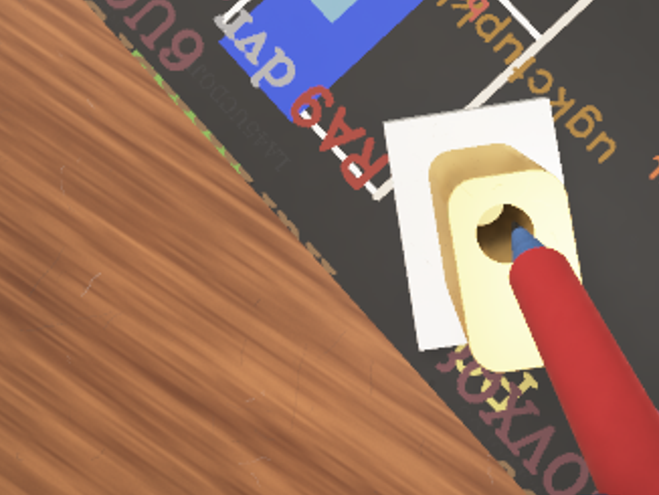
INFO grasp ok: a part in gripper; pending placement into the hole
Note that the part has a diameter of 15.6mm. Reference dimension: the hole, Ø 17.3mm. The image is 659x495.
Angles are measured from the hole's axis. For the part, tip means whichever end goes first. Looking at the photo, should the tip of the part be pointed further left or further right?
It should be pointed further right.

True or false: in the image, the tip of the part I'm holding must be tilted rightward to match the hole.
True

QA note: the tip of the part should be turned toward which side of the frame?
Right

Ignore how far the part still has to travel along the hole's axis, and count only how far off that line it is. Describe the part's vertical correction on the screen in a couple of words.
Move it down

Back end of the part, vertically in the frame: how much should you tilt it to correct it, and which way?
15°, up
